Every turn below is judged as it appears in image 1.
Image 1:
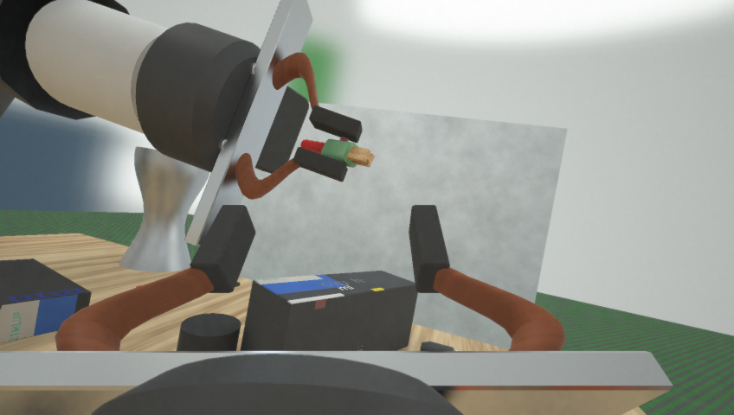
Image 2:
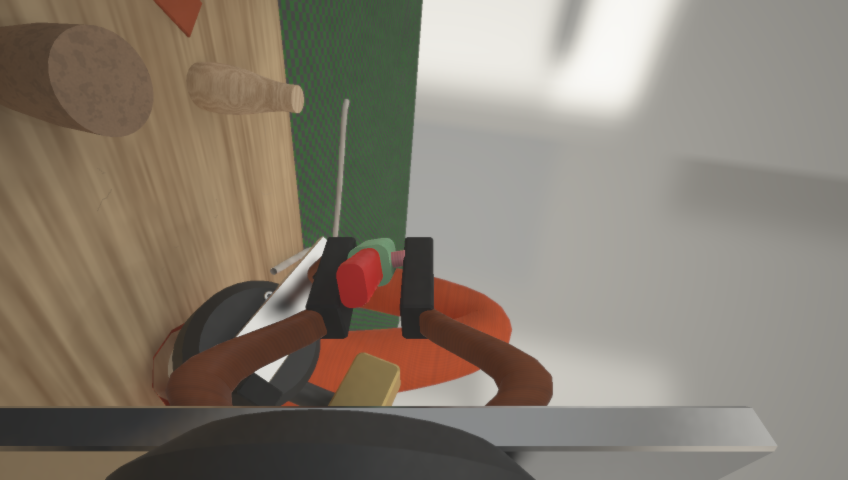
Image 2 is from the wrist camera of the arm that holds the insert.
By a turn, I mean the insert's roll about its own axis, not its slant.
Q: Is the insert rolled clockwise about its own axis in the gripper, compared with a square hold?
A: Yes

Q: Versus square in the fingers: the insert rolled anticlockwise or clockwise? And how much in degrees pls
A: Clockwise, 9°
